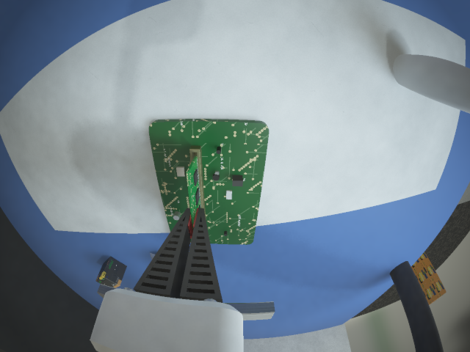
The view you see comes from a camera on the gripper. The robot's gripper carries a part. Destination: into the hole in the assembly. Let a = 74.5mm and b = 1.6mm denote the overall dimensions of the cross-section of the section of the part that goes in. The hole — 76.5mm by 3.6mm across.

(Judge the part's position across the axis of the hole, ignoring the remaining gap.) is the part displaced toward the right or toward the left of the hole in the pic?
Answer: toward the right
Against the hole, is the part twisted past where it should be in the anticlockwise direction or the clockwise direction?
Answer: anticlockwise
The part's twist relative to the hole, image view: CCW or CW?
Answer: CCW
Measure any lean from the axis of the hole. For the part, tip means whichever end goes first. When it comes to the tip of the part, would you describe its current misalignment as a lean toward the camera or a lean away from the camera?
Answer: Away
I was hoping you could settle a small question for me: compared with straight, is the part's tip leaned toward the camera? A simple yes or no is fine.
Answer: No
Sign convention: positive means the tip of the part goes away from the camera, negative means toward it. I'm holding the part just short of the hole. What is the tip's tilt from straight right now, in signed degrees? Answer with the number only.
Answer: 13
